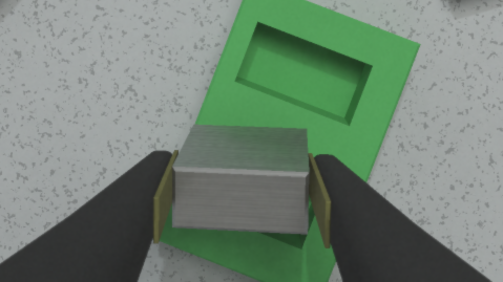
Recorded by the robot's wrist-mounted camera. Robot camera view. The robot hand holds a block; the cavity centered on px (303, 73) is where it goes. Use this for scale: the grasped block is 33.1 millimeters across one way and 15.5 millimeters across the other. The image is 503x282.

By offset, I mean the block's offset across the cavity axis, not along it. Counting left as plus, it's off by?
16.2 mm

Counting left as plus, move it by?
-16.2 mm

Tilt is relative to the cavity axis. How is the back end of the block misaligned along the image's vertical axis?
Tilted down

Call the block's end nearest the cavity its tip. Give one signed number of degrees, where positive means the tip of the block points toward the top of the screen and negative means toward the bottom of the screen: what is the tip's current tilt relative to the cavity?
5

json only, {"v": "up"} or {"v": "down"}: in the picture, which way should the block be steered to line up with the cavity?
{"v": "up"}

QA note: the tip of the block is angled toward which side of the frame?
Right

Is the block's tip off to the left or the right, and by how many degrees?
The right, 3°

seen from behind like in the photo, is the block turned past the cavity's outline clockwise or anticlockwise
anticlockwise

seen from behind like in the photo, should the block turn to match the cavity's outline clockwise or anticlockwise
clockwise

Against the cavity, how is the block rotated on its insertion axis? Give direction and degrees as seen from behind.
Anticlockwise 20°
